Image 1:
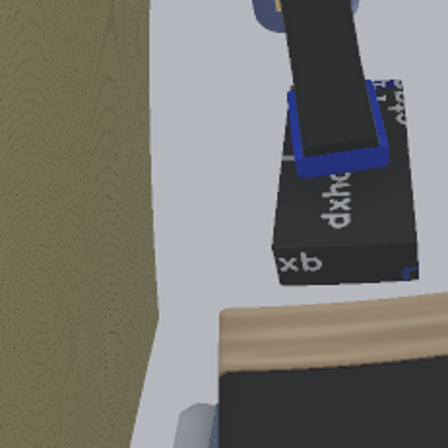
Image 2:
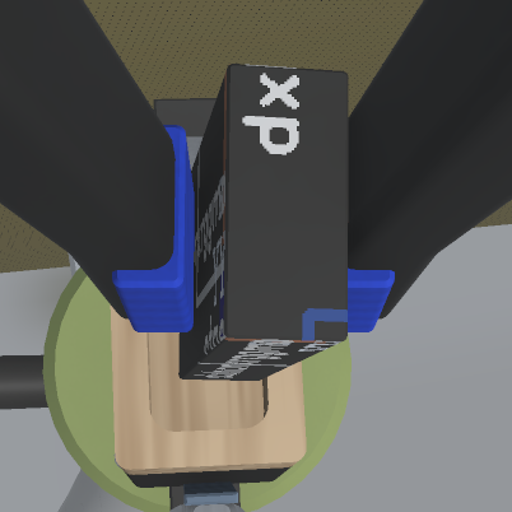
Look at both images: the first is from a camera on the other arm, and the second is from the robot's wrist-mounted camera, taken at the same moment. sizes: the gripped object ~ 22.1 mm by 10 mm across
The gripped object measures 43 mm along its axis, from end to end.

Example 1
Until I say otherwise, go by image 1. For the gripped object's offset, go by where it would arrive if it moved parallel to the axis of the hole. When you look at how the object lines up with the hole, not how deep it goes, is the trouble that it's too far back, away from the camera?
Yes
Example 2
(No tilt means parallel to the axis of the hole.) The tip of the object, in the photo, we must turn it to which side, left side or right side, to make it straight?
right
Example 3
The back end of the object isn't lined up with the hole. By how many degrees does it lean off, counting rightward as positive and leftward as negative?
+4.9°
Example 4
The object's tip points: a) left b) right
a
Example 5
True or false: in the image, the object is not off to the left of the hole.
False
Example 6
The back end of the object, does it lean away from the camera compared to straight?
Yes
